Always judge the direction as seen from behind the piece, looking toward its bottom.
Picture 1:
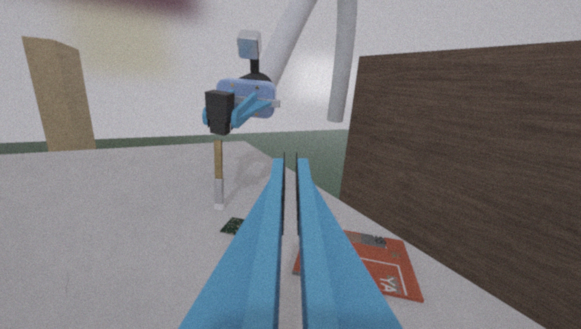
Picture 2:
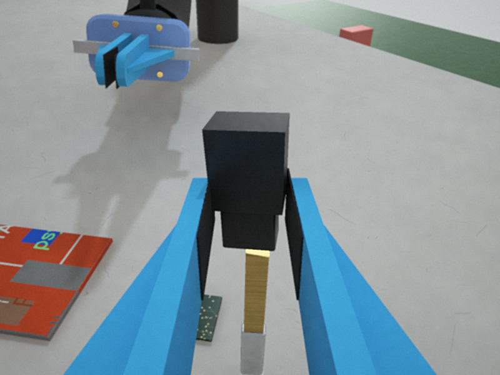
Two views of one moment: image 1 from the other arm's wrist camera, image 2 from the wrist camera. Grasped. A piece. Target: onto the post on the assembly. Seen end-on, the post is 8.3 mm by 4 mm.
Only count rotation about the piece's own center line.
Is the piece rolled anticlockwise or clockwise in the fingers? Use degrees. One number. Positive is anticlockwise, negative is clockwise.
-9
